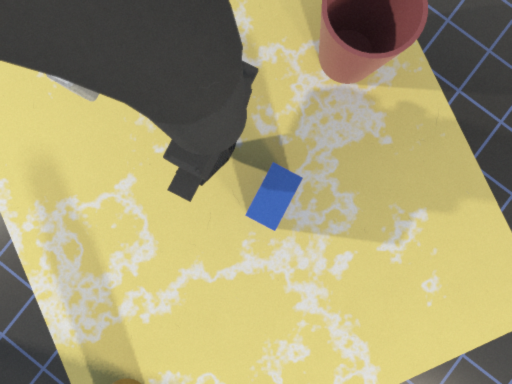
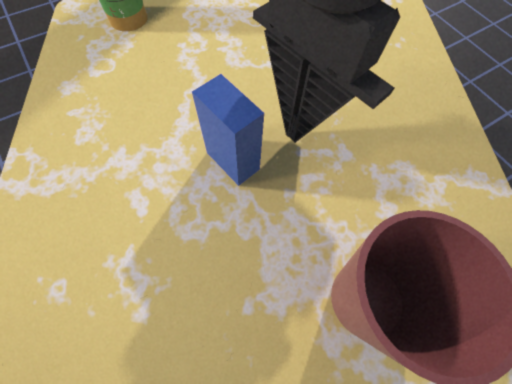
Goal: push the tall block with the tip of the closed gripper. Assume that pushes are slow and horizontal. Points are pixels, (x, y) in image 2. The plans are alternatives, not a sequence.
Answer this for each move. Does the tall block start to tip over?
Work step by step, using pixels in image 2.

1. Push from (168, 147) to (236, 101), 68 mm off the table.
Center of mass: (230, 136)
The push is 68 mm up, and the edge of the base is 12 mm past the center of mass.
Tipping takes table friction over about 0.2, and most tables have more.
Answer: Yes

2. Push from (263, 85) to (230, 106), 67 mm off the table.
Center of mass: (230, 136)
The push is 67 mm up, and the edge of the base is 12 mm past the center of mass.
Tipping takes table friction over about 0.2, and most tables have more.
Answer: Yes
